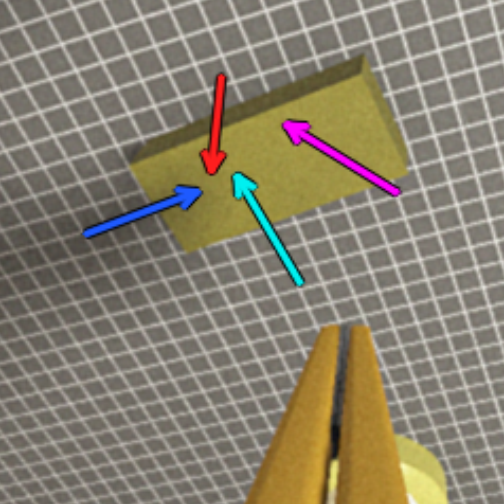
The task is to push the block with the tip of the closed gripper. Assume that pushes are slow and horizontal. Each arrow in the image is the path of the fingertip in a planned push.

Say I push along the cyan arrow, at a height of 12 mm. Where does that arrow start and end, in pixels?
From (299, 282) to (237, 176)

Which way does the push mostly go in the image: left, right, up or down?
up

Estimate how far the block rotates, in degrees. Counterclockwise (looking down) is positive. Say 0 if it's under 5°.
-24
